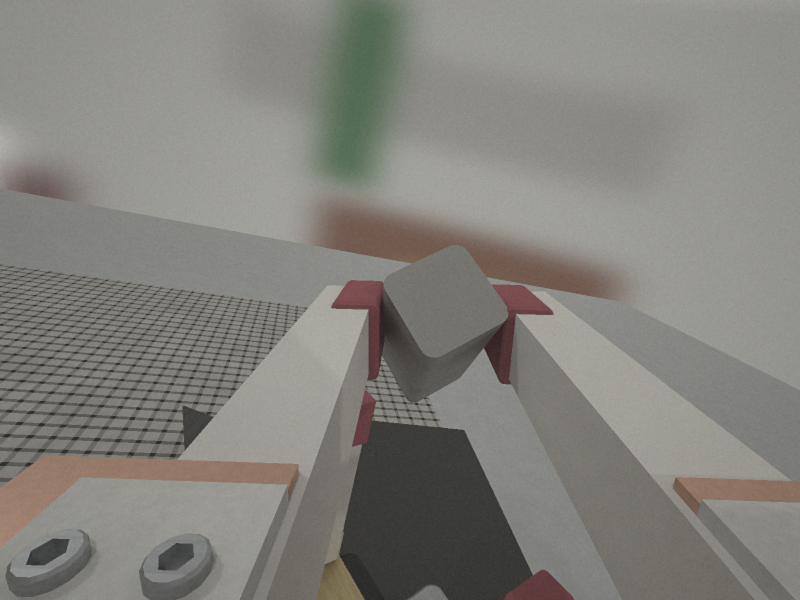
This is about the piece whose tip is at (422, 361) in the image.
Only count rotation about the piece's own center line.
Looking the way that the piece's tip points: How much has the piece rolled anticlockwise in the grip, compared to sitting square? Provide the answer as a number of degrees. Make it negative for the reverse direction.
31
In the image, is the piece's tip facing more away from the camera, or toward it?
Away
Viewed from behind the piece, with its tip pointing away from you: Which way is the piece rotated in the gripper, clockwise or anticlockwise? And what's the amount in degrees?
Anticlockwise, 31°
